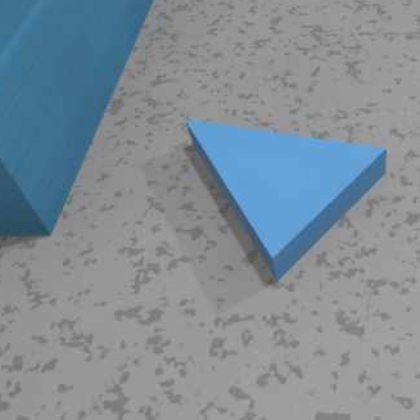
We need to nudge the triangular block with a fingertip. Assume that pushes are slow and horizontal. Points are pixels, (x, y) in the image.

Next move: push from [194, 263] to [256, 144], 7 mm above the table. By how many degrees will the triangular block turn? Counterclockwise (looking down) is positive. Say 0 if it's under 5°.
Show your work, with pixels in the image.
In the image, it goes mostly up.
The center of mass is at [282, 182].
The push's line passes left of the center of mass.
Pushing up, left of the center of mass, turns it clockwise.
Answer: -24
